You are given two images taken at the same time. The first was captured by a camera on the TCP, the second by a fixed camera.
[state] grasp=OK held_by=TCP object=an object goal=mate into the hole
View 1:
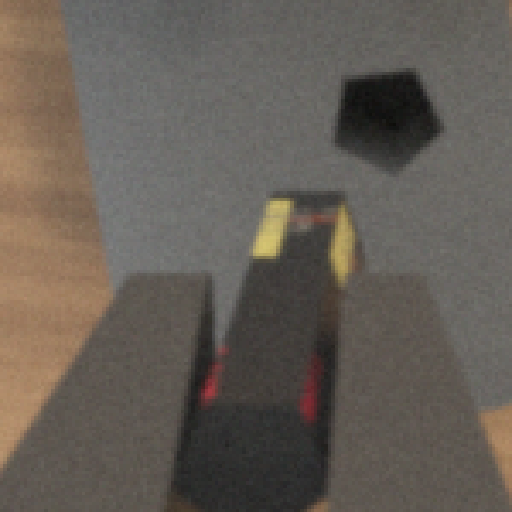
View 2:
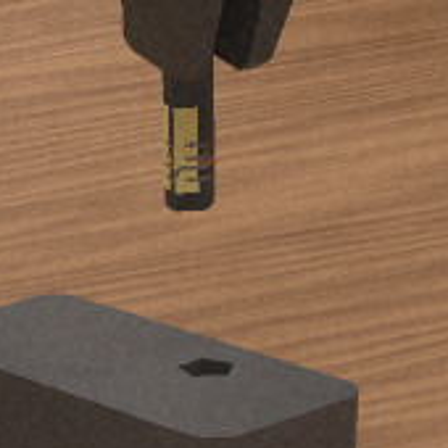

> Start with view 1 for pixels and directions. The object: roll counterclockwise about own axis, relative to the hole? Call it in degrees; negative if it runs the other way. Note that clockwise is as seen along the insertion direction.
-8
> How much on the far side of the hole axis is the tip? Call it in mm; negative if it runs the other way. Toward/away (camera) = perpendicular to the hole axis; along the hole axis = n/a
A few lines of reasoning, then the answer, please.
View 1: tip at (308, 239), hole at (385, 120)
View 2: tip at (190, 205), hole at (206, 367)
Let g be the gap along the axis, d the offset away from view 1's camera, and s the offset to the right in view 1
s ≈ -4.5 mm
In view 1 it looks 8.3 mm out along the axis: 0.26 g + 0.96 d + 0.05 s = 8.3
In view 2 it looks 25.4 mm out along the axis: 0.94 g - 0.28 d + 0.17 s = 25.4
Solving: g = 28.2 mm, d = 1.2 mm
Answer: 1.2
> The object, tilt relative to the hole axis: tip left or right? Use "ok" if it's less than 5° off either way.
ok
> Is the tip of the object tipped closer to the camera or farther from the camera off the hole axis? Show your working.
If it were straight, the object would be seen about 19° from end-on
It's seen about 15° from end-on
Its back end leans 19 - 15 = 4° closer to the camera, so its tip points farther from the camera
Answer: farther
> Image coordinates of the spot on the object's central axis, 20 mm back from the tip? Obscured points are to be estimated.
(287, 326)
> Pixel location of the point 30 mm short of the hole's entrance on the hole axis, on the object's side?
(377, 239)
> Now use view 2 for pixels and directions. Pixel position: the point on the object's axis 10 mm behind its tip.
(189, 143)
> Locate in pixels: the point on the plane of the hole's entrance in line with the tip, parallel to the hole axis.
(185, 374)
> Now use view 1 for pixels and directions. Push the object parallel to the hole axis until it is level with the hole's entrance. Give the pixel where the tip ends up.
(327, 127)
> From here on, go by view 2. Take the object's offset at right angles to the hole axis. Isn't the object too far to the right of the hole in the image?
No
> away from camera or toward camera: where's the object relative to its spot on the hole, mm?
toward camera, 3.3 mm
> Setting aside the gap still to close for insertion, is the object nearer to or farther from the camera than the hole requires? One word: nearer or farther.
nearer
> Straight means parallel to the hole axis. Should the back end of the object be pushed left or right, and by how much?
Right, 3°
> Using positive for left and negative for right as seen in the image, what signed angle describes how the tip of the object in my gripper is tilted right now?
-3°
